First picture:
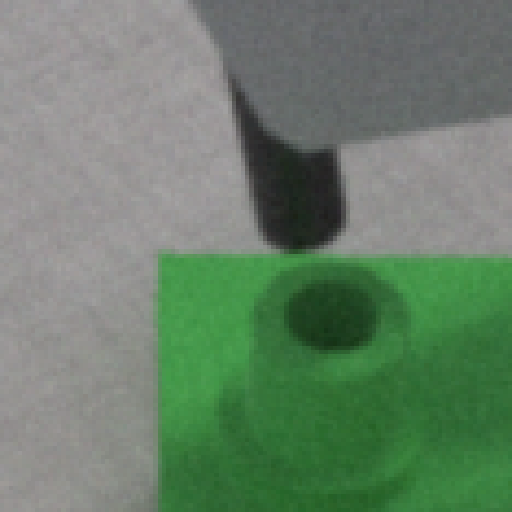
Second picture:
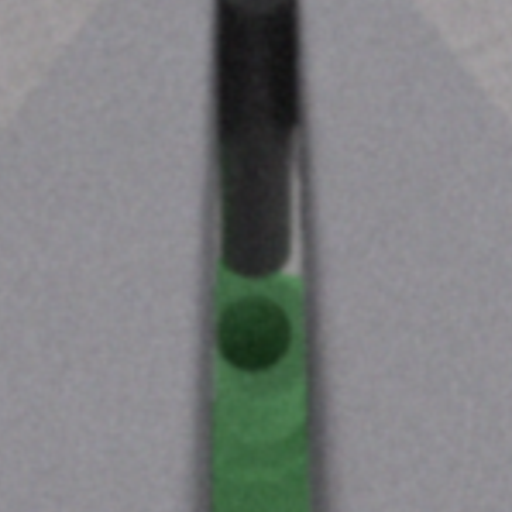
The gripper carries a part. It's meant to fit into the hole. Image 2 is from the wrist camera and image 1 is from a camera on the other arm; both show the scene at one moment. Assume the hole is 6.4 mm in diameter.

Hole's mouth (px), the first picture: (332, 316)
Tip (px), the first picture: (302, 220)
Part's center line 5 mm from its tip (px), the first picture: (293, 168)
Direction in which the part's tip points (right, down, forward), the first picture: [0.15, 0.54, 0.83]
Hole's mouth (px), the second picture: (253, 333)
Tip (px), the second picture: (255, 249)
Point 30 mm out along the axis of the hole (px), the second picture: (250, 159)
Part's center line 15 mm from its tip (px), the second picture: (256, 125)
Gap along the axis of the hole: 10 mm
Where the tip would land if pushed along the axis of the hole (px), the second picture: (255, 301)
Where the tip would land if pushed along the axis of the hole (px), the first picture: (293, 320)
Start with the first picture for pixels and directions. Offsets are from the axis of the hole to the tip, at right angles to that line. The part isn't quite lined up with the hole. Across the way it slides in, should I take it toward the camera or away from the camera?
away
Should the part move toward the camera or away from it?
away
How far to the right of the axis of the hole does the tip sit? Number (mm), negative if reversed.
-3
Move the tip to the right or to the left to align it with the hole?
Right
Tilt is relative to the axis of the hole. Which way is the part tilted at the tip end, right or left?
Right
